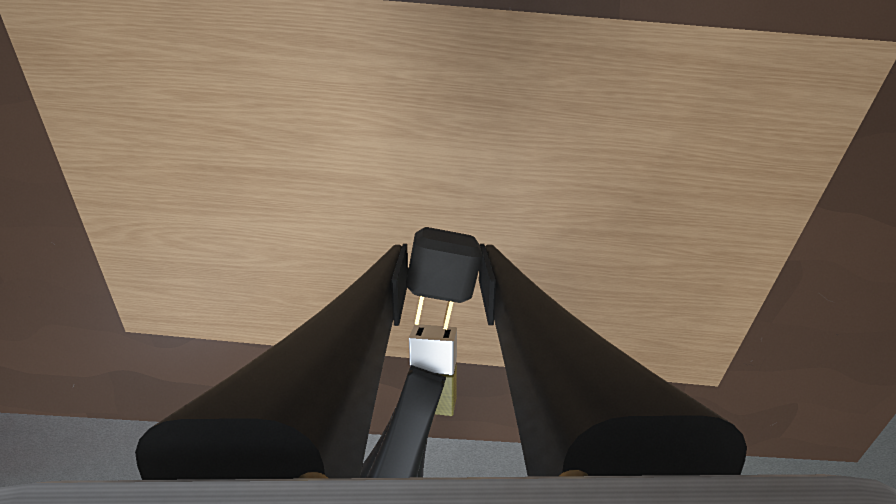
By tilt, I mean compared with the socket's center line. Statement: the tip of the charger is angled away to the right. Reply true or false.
false
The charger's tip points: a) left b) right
a
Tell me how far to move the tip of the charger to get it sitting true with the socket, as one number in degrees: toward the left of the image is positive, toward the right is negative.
-11°
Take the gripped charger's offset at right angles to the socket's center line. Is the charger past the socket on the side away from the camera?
No
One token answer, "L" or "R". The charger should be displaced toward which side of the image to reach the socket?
R
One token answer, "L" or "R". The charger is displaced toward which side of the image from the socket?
L
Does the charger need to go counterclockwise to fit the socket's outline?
No
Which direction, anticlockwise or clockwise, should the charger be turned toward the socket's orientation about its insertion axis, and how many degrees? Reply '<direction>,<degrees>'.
clockwise,10
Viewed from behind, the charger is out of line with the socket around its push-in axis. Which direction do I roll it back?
Clockwise
